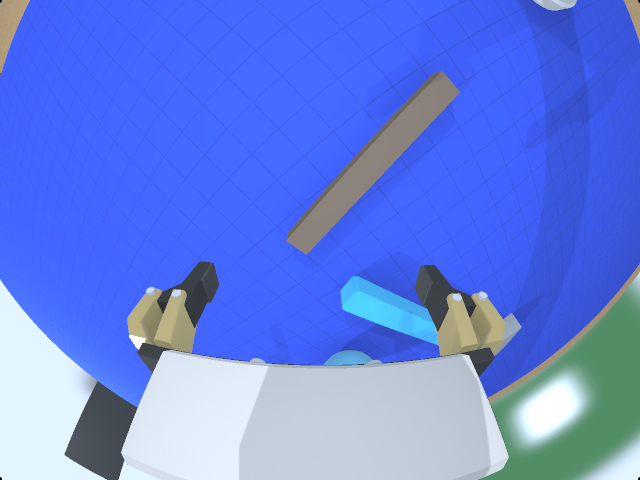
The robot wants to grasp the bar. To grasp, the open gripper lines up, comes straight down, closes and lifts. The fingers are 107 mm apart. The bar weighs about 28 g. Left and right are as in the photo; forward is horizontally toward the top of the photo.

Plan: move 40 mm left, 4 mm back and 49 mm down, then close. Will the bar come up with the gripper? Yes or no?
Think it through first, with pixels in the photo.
Open fingertips: (192, 237) and (336, 239)
Their height above the table: 7 mm
Way in: clear.
The fingers overlap it by 5 mm from their tips.
They only catch its edge, so the first finger pushes it aside.
Answer: No
